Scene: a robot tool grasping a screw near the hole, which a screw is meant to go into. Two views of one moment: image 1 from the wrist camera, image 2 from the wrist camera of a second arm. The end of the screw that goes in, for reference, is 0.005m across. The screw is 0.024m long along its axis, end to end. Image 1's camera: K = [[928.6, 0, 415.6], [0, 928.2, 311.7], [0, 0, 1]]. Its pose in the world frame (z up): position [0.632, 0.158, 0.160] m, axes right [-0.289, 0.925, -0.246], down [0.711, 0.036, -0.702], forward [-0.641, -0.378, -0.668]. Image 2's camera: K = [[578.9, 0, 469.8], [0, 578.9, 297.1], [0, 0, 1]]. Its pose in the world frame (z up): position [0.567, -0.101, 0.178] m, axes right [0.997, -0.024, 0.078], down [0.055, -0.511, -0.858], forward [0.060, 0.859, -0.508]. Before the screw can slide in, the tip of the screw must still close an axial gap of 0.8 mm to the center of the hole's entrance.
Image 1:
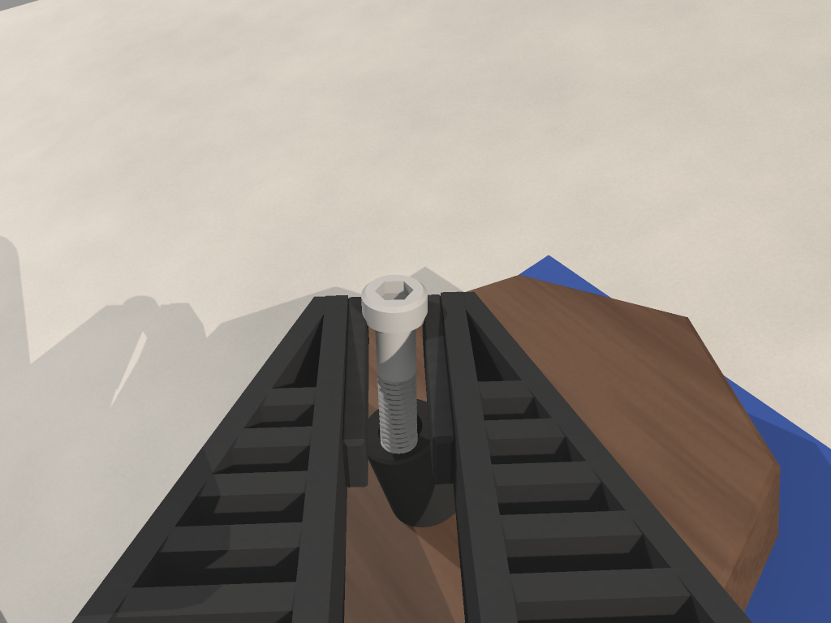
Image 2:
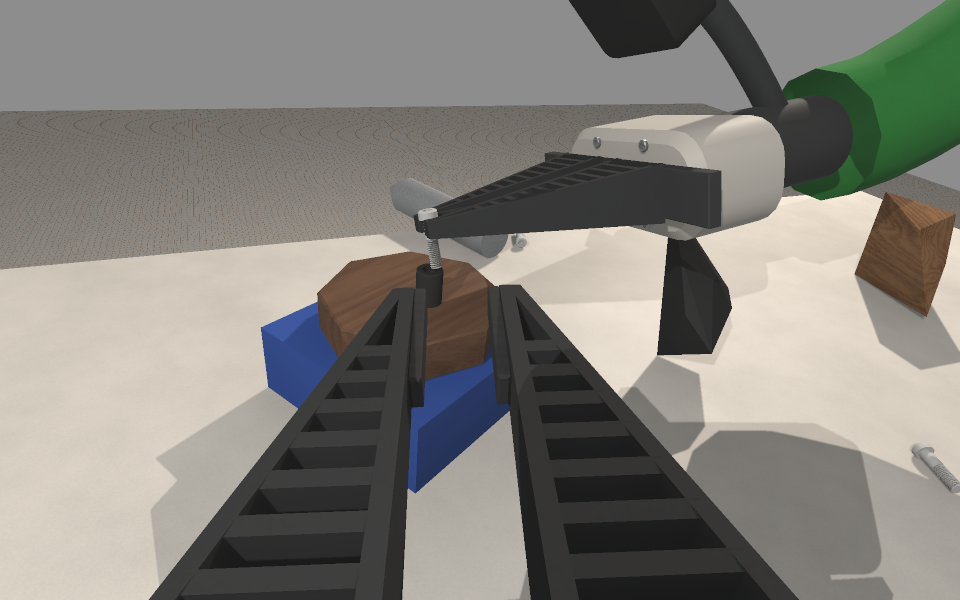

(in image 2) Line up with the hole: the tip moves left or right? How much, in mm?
left, 2.7 mm
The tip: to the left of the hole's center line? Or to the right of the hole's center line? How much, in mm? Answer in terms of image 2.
right, 2.7 mm
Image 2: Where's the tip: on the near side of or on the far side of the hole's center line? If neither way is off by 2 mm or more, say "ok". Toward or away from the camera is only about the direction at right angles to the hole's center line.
ok
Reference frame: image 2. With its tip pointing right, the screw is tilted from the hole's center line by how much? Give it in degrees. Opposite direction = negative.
12
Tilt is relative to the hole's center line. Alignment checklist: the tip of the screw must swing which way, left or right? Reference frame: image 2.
left
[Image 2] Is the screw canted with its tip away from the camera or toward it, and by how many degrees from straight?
Tip toward the camera, 10°
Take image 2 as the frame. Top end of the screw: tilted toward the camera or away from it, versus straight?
Away
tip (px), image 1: (398, 441)
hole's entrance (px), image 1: (400, 428)
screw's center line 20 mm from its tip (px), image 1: (395, 316)
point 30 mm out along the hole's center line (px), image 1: (331, 263)
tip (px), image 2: (436, 266)
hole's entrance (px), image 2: (430, 269)
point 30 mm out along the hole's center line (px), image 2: (433, 200)
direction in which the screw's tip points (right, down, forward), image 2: [0.14, 0.93, 0.35]
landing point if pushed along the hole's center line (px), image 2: (436, 268)
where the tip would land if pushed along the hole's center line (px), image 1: (400, 445)
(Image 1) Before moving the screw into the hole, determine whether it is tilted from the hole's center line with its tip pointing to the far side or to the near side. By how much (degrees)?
near side, 4°
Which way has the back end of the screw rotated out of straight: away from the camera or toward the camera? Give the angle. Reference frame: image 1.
Away from the camera, 4°
